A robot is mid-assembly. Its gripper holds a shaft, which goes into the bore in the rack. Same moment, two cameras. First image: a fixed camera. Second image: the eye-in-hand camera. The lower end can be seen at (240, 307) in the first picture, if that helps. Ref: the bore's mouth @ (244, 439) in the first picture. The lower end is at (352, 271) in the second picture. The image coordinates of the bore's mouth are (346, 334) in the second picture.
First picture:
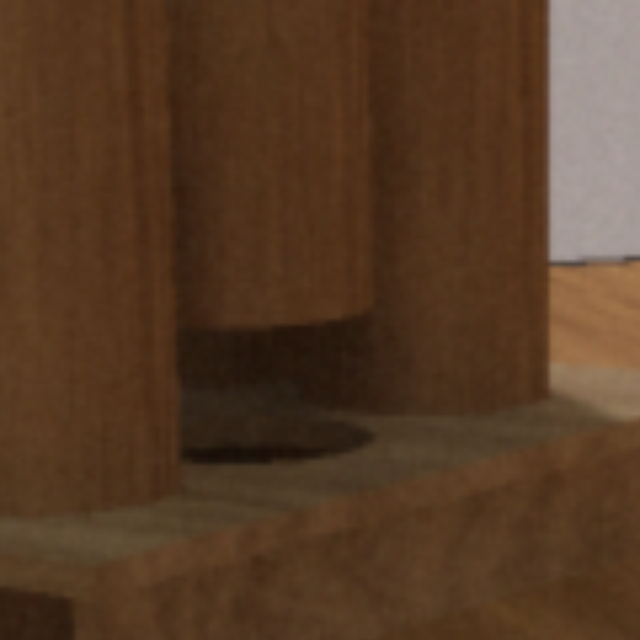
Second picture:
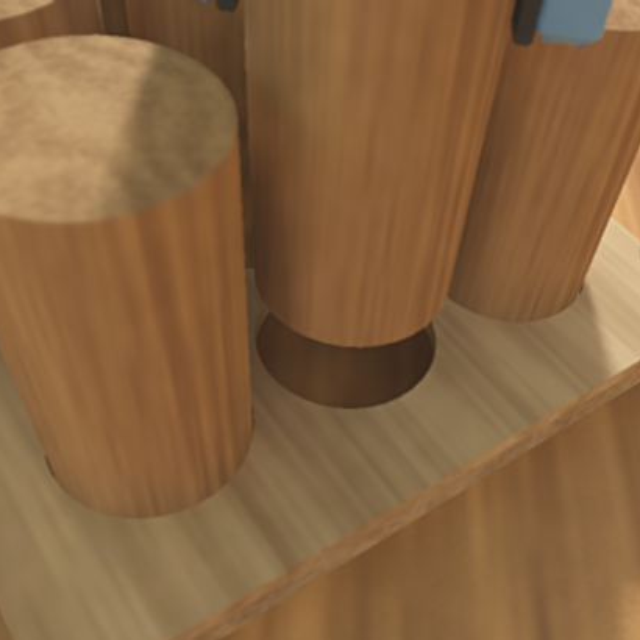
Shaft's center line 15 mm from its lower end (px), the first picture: (235, 125)
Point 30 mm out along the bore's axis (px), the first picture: (235, 77)
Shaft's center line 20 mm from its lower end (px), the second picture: (366, 122)
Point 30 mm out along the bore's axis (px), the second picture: (366, 132)
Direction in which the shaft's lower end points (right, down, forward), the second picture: [-0.09, 0.61, 0.79]
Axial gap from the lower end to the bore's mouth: 11.1 mm
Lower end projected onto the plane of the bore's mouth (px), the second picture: (346, 334)
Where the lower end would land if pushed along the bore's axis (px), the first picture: (244, 439)

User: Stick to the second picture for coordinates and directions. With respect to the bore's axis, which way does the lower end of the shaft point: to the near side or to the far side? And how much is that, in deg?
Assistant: 0°
